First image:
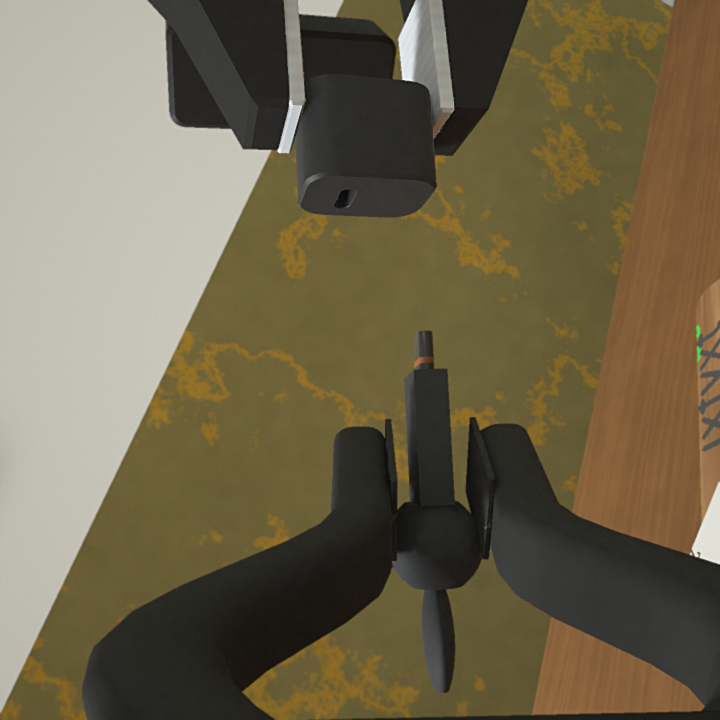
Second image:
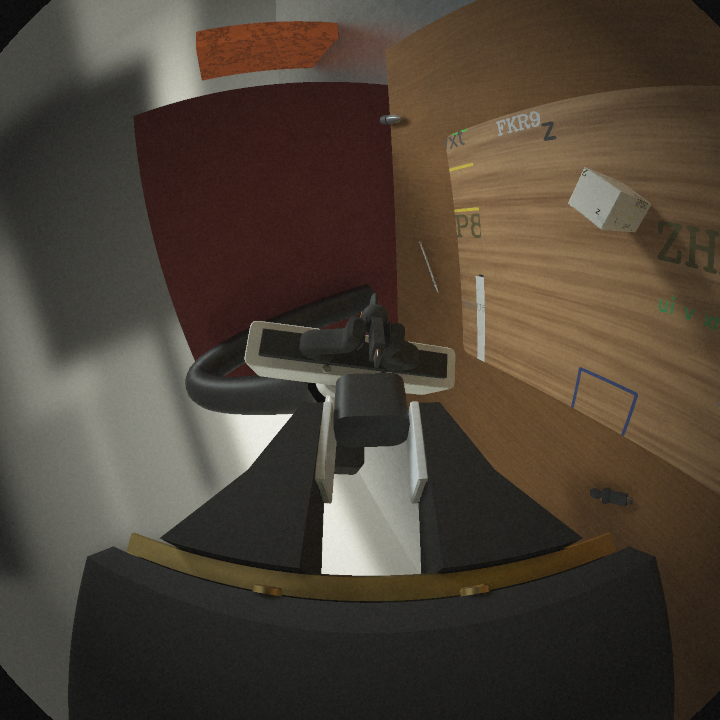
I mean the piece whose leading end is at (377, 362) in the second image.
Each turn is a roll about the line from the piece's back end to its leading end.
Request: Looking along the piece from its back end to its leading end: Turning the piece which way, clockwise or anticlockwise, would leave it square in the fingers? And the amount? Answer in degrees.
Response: anticlockwise, 2.9 degrees

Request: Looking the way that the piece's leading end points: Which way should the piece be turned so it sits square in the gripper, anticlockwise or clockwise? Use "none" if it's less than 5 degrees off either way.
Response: none

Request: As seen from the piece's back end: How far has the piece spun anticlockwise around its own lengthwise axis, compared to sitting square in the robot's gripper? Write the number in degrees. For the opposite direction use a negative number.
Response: -2.9
